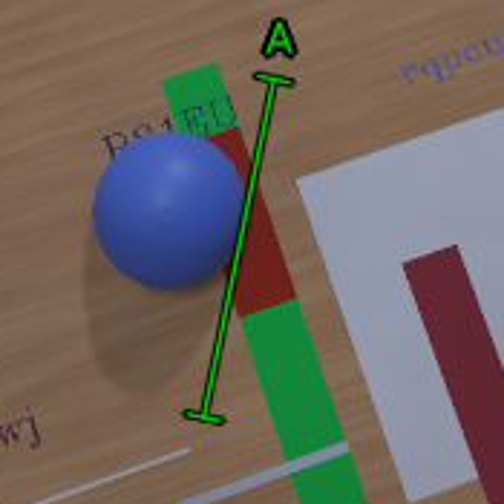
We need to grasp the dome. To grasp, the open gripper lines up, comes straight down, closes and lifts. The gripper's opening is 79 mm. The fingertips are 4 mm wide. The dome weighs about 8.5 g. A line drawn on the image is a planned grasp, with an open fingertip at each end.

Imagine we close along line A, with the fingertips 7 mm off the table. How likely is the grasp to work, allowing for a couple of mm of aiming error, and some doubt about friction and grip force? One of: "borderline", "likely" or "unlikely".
unlikely
